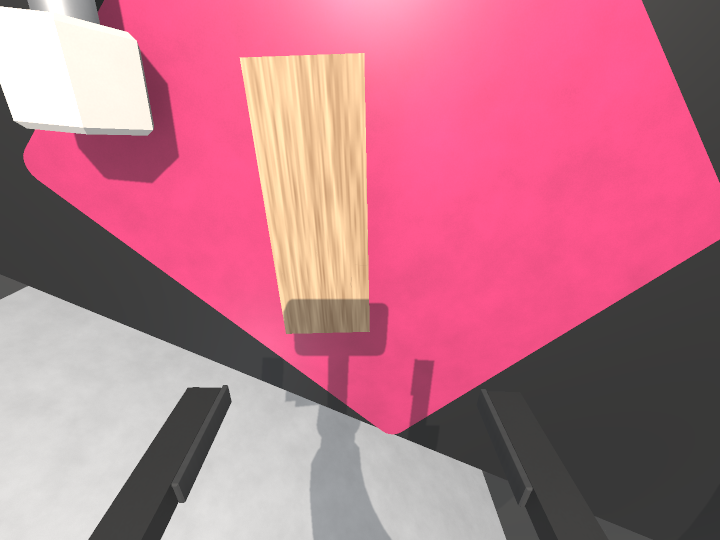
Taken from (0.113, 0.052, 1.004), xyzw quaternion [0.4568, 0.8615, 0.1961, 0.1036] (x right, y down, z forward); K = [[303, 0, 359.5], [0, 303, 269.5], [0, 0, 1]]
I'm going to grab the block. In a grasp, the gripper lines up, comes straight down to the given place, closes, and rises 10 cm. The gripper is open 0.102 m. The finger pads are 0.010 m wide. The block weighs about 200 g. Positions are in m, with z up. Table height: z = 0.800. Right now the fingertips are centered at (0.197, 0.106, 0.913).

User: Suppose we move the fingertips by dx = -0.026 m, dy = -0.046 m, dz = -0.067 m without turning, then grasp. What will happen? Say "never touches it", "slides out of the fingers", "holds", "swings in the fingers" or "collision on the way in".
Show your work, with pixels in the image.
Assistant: Open fingertips: (217, 231) and (405, 235)
Their height above the table: 0.047 m
Way in: clear.
Between the pads: nothing. They close 0.010 m short of it.
Answer: never touches it
